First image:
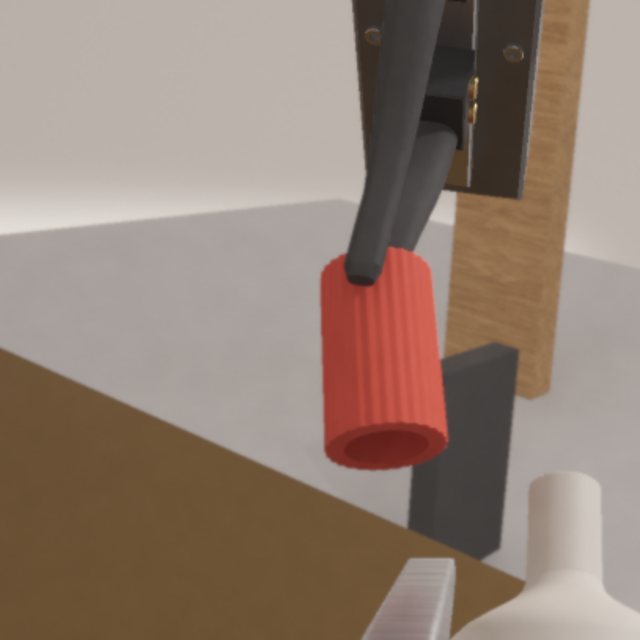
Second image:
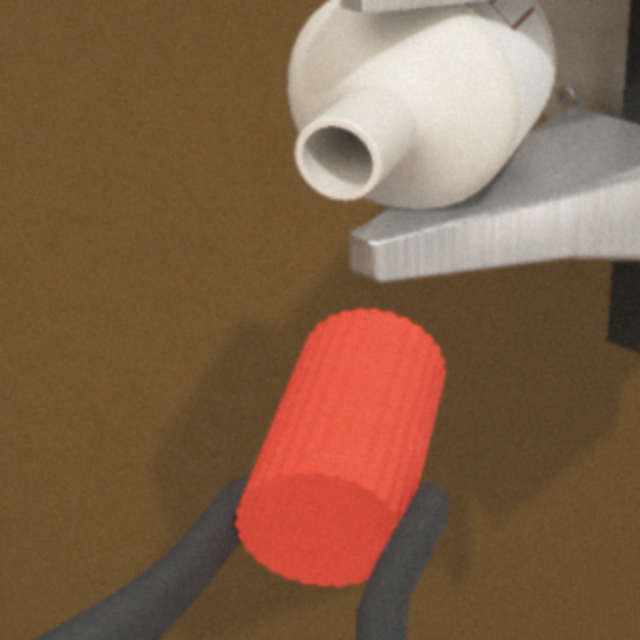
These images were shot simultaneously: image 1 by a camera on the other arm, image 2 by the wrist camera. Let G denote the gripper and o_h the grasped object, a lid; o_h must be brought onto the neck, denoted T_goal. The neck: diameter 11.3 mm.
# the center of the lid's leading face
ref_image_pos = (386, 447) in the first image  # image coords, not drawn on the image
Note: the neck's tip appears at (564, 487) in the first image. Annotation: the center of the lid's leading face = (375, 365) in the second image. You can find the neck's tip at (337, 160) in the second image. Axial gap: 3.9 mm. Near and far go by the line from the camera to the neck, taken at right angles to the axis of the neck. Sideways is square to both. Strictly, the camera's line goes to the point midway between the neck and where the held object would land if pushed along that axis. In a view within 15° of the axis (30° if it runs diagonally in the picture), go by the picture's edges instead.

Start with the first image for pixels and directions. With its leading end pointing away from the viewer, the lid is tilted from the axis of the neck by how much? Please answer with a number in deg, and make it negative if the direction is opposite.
6

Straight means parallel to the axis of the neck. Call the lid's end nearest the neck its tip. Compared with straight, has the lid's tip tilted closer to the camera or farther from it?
Farther from the camera.

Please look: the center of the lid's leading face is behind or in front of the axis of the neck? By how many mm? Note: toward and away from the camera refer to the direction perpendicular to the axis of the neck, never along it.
2.7 mm in front

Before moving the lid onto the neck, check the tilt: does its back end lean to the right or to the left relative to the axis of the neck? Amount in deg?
10° left

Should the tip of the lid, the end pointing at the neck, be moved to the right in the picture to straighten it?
No

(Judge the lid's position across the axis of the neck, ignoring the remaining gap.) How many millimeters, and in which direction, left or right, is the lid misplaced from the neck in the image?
28.2 mm, left

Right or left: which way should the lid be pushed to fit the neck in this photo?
It should be pushed to the right.

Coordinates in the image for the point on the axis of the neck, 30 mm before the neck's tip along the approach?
(565, 331)

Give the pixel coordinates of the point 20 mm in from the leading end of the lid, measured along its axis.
(379, 335)

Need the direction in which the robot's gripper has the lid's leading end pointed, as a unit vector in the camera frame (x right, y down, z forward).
[0.15, 0.84, -0.53]

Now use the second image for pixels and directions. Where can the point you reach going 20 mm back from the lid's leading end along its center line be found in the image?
(342, 464)

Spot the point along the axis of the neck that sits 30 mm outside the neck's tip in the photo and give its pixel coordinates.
(238, 249)

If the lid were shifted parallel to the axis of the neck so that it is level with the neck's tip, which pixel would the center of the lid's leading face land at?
(384, 352)

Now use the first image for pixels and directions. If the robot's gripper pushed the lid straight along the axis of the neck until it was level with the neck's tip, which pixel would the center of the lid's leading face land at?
(383, 469)
